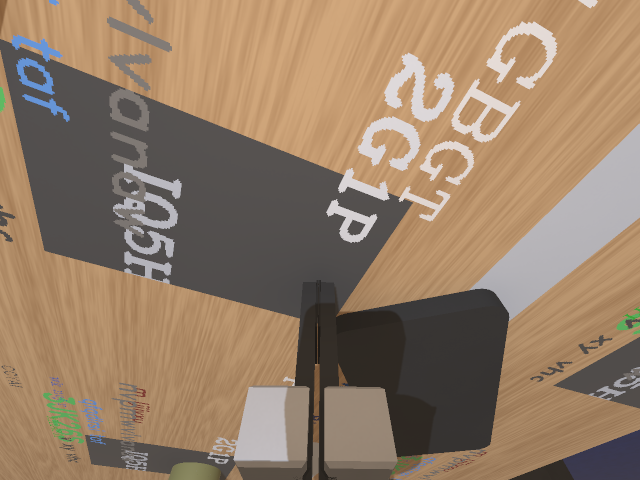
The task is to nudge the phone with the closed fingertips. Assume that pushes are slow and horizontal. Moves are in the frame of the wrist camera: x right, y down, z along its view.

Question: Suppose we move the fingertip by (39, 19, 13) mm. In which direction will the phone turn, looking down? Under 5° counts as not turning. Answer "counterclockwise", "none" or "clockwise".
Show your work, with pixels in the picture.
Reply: The push goes from (318, 299) to (403, 334).
In the picture, it goes mostly right.
The center of mass is at (424, 396).
The push's line passes above the center of mass.
Pushing right, above the center of mass, turns it clockwise.
Answer: clockwise

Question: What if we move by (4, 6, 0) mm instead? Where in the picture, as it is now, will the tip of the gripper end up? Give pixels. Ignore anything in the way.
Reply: (328, 313)
